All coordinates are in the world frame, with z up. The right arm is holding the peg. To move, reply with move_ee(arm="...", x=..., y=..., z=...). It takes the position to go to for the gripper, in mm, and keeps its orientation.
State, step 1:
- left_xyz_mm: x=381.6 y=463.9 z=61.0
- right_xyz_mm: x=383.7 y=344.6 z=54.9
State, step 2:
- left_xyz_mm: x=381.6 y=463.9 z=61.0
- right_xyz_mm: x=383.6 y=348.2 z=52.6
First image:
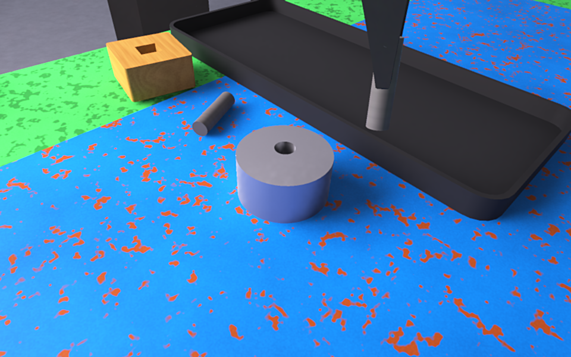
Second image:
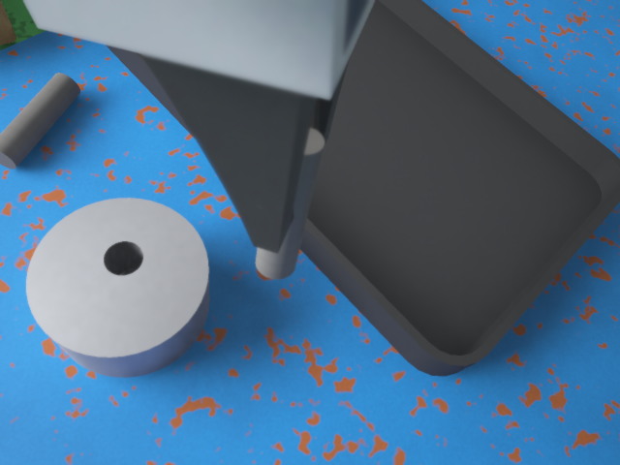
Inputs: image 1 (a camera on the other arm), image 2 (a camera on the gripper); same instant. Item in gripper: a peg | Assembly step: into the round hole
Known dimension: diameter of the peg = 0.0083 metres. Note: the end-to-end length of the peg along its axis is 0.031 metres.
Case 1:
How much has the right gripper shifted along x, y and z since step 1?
x=-0.1 y=3.6 z=-2.3
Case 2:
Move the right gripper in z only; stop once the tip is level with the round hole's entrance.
move_ee(arm="right", x=383.6, y=348.2, z=38.0)
